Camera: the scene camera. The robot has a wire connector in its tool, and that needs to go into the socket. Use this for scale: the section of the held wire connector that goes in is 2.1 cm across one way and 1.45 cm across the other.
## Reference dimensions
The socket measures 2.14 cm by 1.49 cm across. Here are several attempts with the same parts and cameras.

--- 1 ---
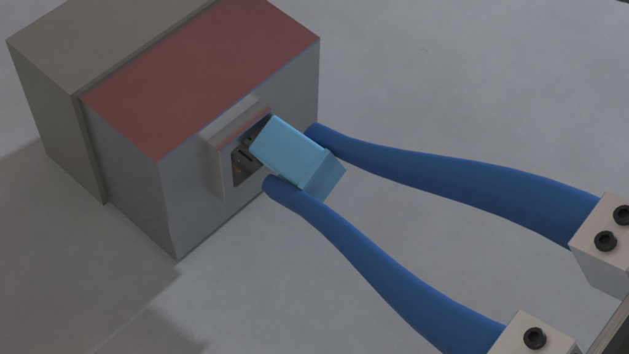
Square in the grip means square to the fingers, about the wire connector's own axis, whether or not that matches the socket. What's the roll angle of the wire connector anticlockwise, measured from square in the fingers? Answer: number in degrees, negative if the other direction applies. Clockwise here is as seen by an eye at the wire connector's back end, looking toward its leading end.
8.8

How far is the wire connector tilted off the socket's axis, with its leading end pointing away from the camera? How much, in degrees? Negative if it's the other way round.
-1.5

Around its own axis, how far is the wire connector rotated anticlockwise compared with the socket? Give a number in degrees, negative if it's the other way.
25.5
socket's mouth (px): (248, 158)
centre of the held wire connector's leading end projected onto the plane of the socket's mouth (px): (266, 138)

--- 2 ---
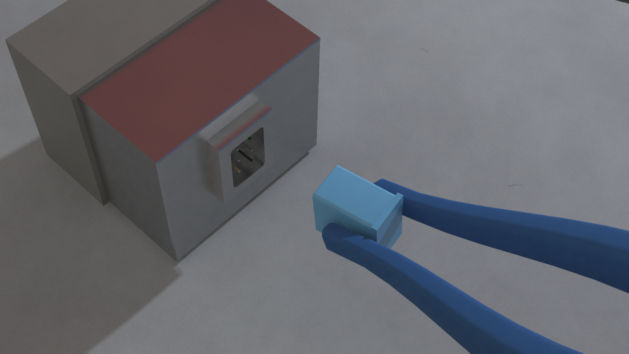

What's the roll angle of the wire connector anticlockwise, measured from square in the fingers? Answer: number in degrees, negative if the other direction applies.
3.2

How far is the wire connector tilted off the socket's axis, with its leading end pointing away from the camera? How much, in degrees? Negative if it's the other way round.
-0.9

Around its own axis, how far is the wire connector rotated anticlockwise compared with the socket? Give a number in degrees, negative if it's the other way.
3.0
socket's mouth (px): (248, 158)
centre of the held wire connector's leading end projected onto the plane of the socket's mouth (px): (259, 145)

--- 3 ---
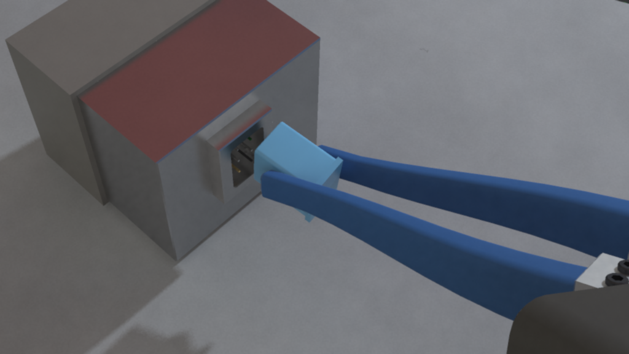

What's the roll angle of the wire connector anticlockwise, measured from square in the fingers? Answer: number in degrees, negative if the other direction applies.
28.4

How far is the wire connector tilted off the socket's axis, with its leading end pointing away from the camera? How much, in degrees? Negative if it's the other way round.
-10.3

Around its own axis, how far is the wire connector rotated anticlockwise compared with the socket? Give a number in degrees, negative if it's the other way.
5.2
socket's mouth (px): (248, 158)
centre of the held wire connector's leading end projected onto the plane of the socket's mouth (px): (255, 141)

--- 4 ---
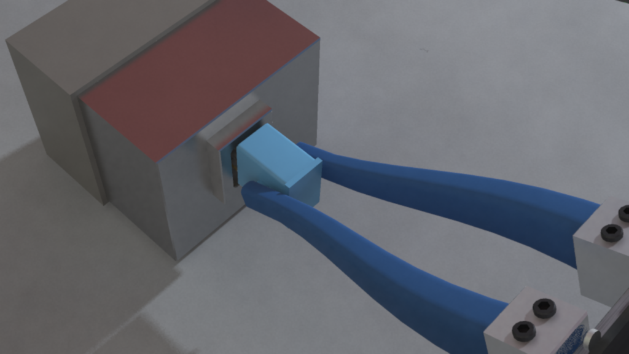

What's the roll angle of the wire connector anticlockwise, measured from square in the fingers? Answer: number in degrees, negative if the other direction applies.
0.0

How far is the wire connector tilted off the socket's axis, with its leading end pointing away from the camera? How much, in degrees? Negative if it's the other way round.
0.0

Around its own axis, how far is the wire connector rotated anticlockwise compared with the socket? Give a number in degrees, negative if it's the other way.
-1.6
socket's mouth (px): (248, 158)
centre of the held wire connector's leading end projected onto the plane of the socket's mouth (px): (250, 151)

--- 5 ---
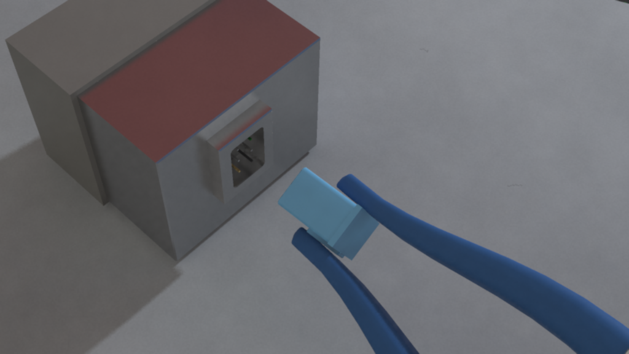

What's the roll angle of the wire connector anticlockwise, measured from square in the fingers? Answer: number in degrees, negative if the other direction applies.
0.1

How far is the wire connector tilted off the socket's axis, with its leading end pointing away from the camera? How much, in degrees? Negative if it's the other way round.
0.7

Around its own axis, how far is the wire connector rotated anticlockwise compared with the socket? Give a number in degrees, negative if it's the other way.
26.6
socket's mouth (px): (248, 158)
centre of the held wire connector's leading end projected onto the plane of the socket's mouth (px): (251, 153)

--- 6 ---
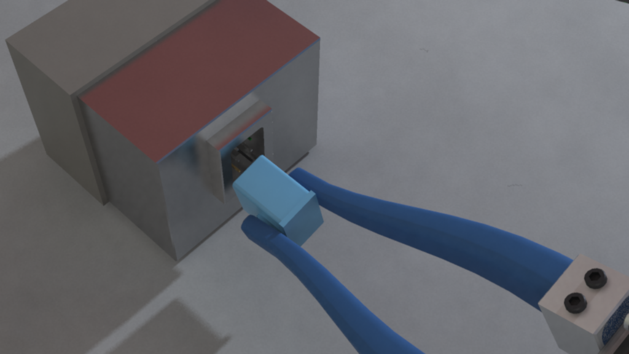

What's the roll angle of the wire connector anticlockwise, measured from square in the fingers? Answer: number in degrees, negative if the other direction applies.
0.0

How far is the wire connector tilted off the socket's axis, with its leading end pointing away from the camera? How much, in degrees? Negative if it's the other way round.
0.0

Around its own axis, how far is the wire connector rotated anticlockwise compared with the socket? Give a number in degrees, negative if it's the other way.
12.3
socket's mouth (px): (248, 158)
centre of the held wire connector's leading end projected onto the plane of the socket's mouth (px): (242, 174)

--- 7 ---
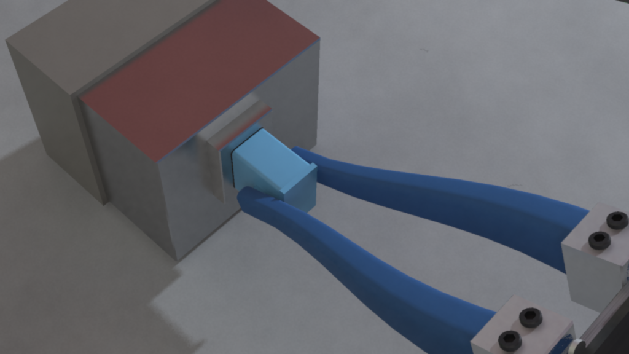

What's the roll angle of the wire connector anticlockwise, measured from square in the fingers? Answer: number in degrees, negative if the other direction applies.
0.0

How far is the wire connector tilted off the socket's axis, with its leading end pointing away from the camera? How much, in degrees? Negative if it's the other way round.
0.0

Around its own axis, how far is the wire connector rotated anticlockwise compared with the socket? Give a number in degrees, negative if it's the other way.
0.0
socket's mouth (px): (248, 158)
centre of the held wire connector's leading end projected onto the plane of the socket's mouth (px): (248, 158)

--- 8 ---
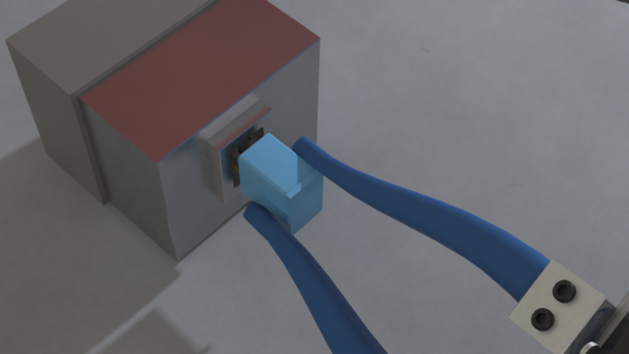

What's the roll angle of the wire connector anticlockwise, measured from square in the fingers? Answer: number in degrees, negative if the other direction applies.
-30.4

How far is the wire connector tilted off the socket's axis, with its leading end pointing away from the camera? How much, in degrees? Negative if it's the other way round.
0.3

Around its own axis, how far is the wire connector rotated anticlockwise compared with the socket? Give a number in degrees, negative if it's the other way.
0.0
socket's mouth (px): (248, 158)
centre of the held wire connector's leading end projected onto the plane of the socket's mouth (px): (248, 158)
